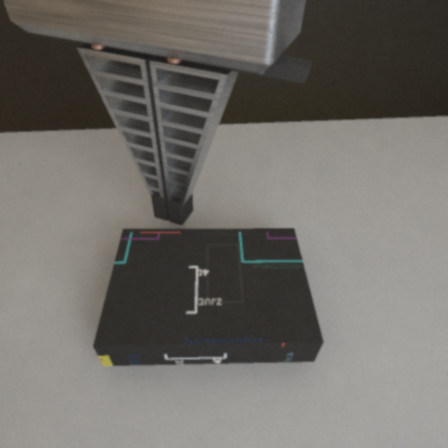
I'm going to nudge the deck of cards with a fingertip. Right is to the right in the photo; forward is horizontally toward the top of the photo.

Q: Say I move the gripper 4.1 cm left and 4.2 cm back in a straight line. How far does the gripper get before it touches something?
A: About 1.3 cm
